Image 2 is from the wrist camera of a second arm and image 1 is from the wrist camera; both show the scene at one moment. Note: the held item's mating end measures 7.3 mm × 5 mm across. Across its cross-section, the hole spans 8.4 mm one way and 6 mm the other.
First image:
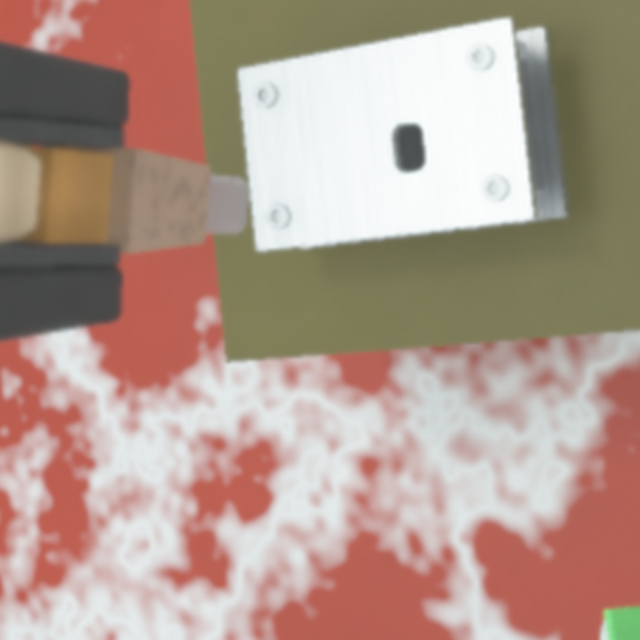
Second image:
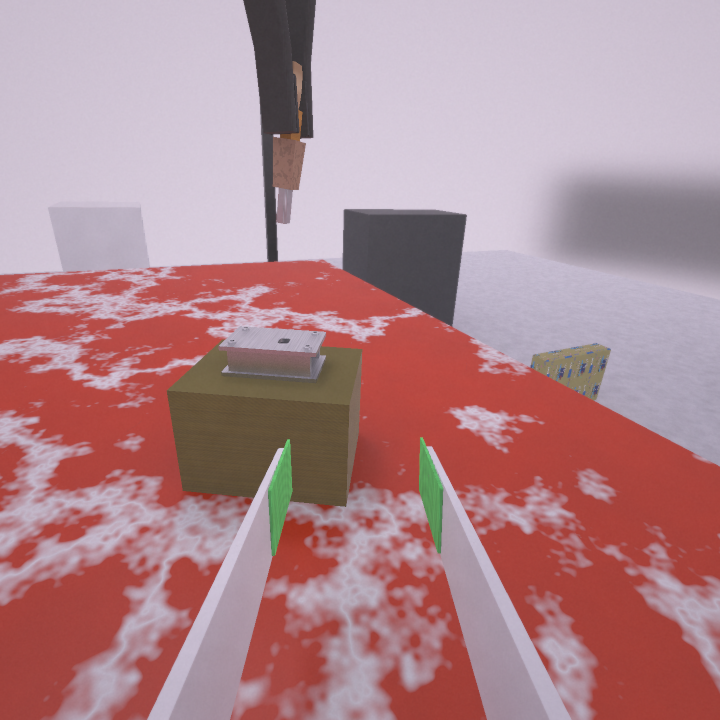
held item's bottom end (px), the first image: (231, 205)
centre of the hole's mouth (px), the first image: (408, 147)
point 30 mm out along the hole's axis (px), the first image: (321, 142)
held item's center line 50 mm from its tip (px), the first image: (12, 193)
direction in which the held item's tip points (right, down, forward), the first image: [0.39, 0.03, 0.92]
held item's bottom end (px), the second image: (283, 222)
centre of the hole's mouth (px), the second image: (284, 340)
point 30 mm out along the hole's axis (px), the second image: (282, 287)
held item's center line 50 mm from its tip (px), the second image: (293, 102)
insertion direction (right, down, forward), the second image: [-0.04, 0.92, 0.40]
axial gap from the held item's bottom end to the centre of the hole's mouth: 63.8 mm
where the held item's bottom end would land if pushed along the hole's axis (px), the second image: (287, 347)
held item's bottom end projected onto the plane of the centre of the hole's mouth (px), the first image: (437, 202)

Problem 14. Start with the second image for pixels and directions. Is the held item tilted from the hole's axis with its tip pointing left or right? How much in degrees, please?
left, 7 degrees

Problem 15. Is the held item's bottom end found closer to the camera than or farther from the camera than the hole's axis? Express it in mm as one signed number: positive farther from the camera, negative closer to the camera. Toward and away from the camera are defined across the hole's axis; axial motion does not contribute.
-10.5

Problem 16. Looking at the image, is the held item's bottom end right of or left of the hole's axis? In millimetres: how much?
right, 1.5 mm

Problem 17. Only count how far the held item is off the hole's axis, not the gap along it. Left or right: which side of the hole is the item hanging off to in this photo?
right

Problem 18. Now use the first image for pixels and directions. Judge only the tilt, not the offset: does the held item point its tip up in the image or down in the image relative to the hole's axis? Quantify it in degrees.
down, 2 degrees
